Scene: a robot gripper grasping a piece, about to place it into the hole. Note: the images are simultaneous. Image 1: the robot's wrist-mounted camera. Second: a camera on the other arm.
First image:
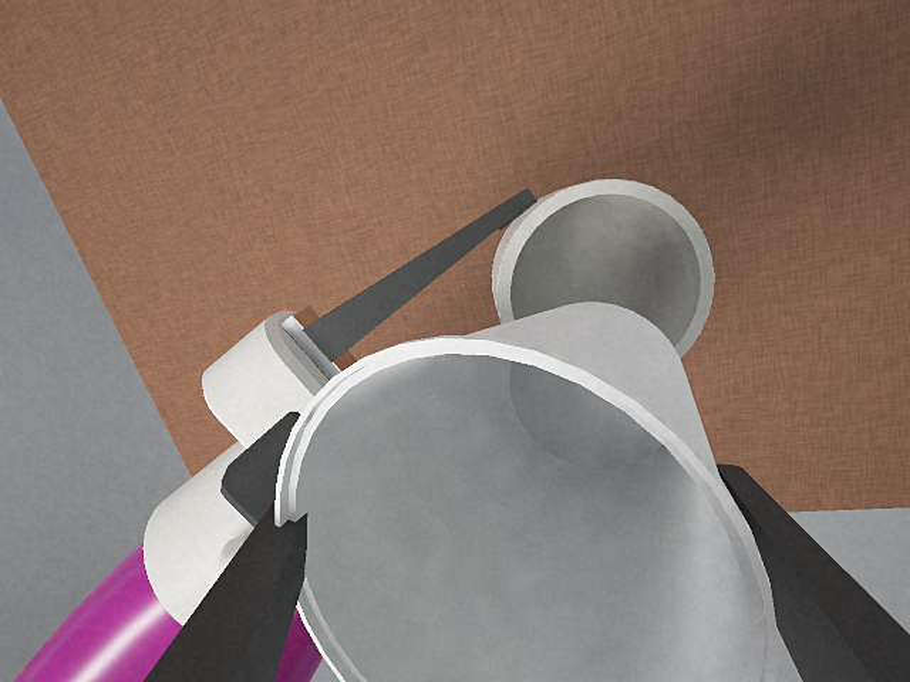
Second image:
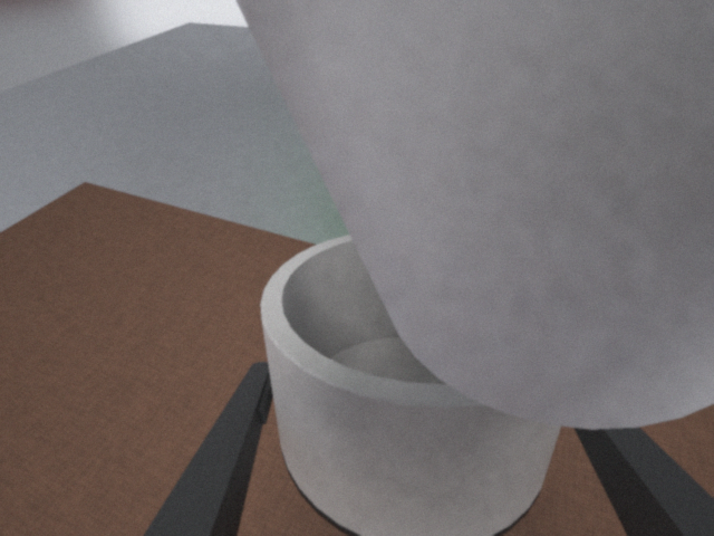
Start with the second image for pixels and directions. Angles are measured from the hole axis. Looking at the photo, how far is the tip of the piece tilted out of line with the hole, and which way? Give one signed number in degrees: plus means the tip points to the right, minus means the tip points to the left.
8.1°
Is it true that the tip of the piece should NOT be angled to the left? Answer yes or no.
no
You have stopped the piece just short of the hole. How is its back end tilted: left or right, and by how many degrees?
Left, 8.1°
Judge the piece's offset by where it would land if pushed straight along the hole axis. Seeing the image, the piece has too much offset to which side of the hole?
The right
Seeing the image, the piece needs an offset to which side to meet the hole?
The left
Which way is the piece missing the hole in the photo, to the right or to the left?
It's missing it to the right.
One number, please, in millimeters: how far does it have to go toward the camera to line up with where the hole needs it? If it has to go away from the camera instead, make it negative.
-16.4 mm
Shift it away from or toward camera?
Away
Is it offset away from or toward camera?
Toward
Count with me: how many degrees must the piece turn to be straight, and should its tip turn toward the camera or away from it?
20.9 degrees, toward the camera.
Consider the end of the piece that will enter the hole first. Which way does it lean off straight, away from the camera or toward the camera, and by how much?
Away from the camera, 20.9°
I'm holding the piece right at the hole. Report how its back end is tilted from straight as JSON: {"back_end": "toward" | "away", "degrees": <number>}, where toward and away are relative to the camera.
{"back_end": "toward", "degrees": 20.9}
